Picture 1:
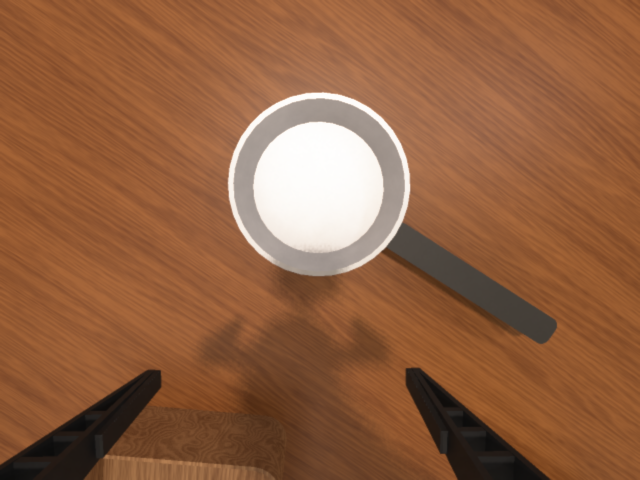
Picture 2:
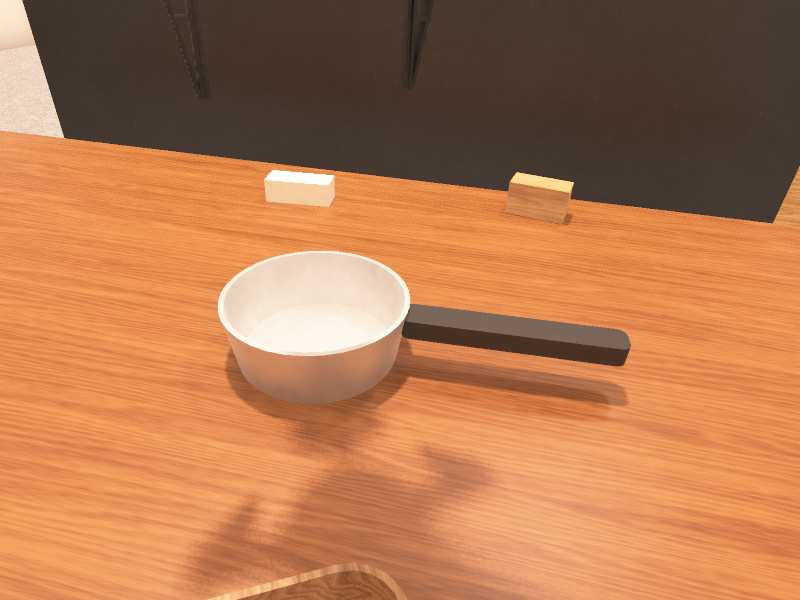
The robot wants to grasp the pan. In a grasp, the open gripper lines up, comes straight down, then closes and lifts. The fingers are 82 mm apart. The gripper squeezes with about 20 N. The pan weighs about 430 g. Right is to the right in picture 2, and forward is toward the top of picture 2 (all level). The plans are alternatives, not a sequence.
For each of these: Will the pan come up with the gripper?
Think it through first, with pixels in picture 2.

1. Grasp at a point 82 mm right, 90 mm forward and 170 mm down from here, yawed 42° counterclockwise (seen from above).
Open fingertips: (430, 339) and (468, 283)
Their height above the table: 24 mm
Way in: a finger hits the pan at (435, 320).
Answer: No

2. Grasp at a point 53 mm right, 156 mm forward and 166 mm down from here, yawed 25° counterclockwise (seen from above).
Open fingertips: (376, 277) and (441, 244)
Their height above the table: 29 mm
Way in: a finger hits the pan at (375, 261).
Answer: No
